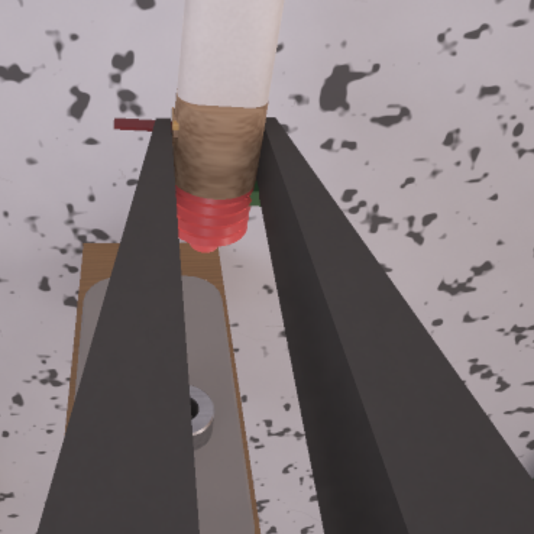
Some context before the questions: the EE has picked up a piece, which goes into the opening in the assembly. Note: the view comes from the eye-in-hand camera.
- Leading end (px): (203, 243)
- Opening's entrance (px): (183, 408)
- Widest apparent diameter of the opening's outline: 27 px
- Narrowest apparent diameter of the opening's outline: 23 px
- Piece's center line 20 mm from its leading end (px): (215, 150)
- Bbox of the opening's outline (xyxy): [170, 397, 197, 420]
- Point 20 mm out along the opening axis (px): (188, 346)
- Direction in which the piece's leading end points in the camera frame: [-0.10, 0.86, 0.51]
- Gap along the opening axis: 47.3 mm
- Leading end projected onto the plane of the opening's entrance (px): (191, 407)
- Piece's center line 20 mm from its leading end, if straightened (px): (210, 152)

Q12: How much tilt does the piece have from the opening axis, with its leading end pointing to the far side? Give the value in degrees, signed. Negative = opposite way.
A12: -2

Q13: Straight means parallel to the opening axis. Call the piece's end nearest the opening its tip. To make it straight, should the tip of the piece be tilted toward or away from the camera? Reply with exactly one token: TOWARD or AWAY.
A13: AWAY

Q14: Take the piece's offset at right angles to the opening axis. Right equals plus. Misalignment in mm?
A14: 1.7 mm

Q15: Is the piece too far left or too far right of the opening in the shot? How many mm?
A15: Right, 1.7 mm

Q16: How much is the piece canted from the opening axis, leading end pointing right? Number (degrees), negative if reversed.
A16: -2

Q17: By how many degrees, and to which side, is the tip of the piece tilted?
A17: 2° to the left
